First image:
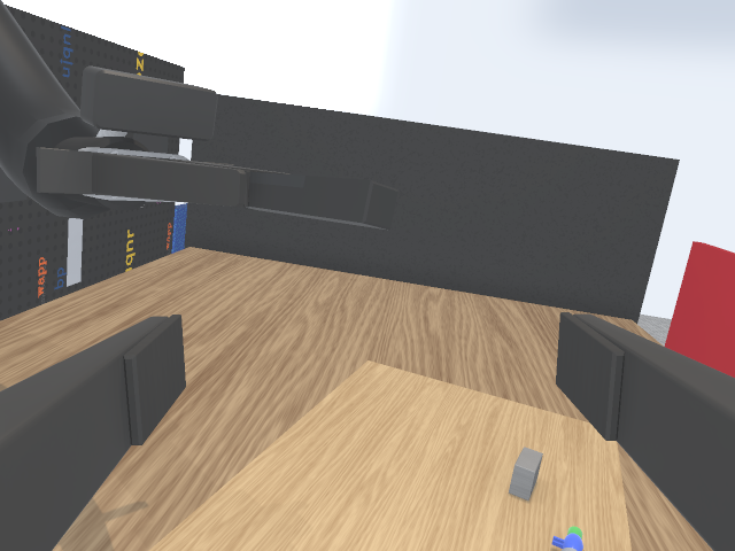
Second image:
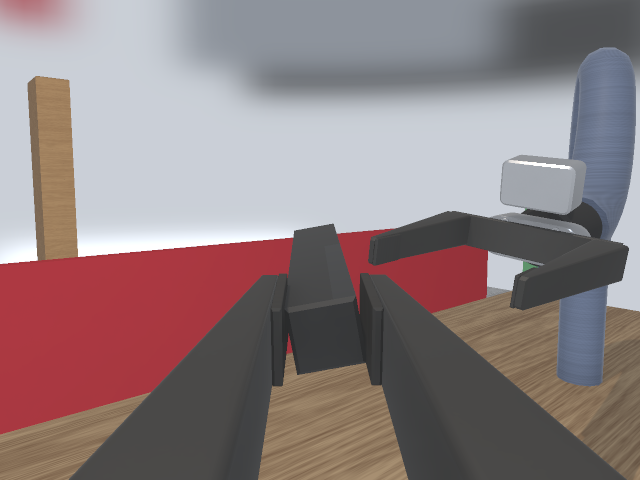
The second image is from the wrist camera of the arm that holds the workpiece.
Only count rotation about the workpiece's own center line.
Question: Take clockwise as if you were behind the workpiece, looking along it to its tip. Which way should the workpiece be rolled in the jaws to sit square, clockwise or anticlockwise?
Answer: Clockwise
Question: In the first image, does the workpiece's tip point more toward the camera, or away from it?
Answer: Toward
